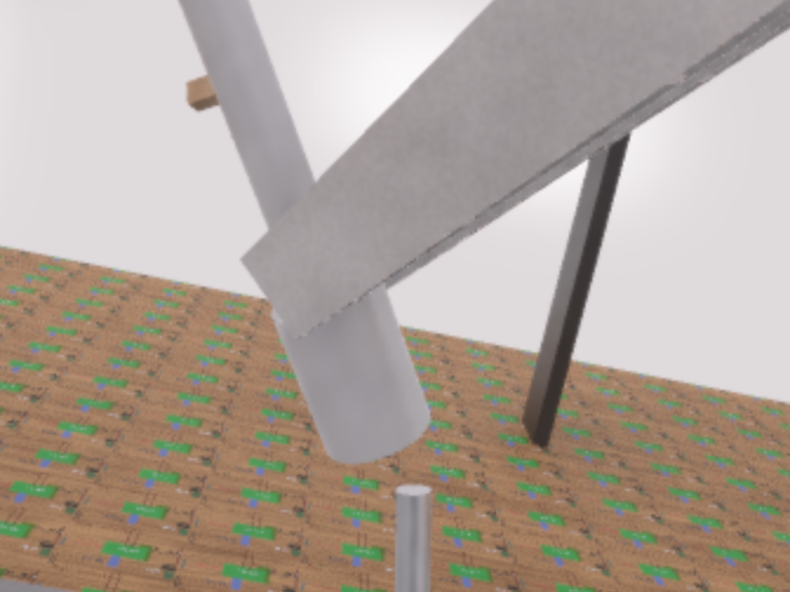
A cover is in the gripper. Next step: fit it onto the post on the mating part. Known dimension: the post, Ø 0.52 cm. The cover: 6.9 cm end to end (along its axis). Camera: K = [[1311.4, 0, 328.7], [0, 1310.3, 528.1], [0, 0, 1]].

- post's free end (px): (413, 489)
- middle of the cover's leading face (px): (378, 434)
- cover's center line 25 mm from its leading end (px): (319, 278)
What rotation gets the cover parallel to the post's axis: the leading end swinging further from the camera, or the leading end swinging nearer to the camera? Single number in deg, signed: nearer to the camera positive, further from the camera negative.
13
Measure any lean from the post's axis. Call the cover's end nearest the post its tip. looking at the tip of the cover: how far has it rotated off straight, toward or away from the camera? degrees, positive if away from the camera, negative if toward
+13°
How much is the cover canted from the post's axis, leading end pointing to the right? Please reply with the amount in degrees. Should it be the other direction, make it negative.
18
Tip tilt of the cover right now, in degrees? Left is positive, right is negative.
-18°
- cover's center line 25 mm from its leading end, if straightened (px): (378, 258)
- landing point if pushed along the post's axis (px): (378, 489)
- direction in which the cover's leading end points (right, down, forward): [0.34, 0.81, 0.48]
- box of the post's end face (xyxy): [395, 484, 431, 495]
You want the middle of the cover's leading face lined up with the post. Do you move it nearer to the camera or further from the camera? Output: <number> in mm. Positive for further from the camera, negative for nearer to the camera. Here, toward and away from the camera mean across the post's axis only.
-0.2
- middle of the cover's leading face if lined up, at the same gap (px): (414, 434)
